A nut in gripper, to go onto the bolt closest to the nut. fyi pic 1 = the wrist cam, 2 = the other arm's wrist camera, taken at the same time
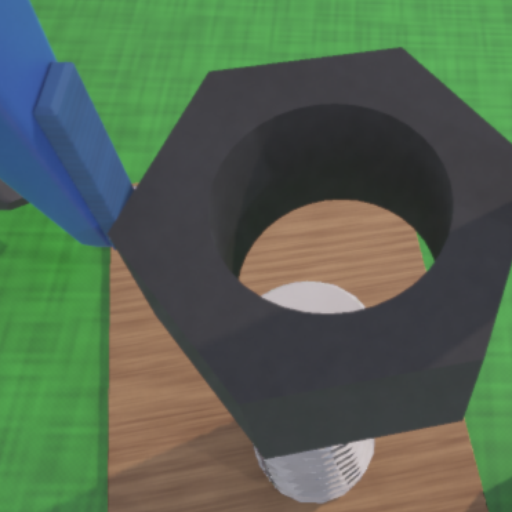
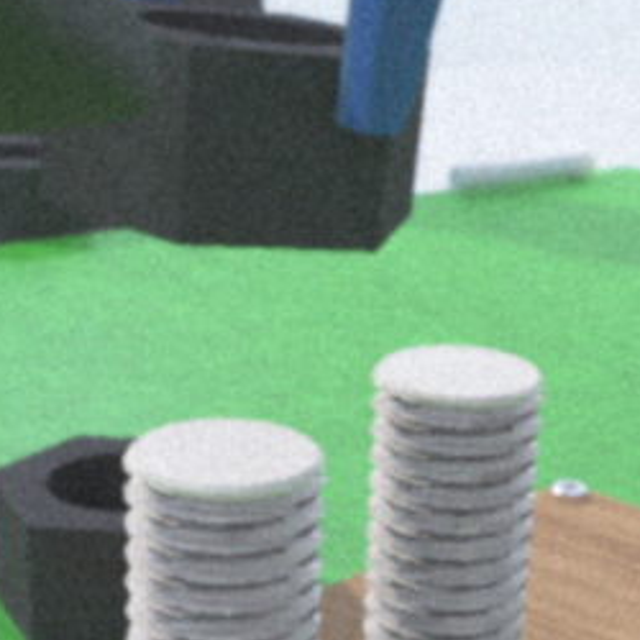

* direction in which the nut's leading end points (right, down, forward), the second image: [-0.12, 0.92, 0.37]
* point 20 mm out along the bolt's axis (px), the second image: [227, 285]
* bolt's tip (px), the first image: [304, 344]
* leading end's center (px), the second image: [232, 209]
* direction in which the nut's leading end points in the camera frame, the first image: [-0.04, 0.54, 0.84]
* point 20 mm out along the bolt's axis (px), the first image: [297, 280]
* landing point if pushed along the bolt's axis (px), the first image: [341, 373]
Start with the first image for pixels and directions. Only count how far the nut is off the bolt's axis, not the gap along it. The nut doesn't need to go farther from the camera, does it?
Yes, it does.
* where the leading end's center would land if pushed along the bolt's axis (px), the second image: [230, 428]
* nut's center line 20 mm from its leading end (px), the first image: [332, 201]
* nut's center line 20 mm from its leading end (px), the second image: [246, 31]
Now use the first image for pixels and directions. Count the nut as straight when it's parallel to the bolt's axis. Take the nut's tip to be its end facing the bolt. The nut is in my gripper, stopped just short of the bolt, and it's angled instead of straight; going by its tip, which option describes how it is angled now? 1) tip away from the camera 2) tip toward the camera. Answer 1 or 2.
1
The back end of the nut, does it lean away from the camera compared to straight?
No
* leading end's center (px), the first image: [339, 285]
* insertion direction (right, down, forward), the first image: [-0.05, 0.59, 0.80]
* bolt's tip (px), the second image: [225, 450]
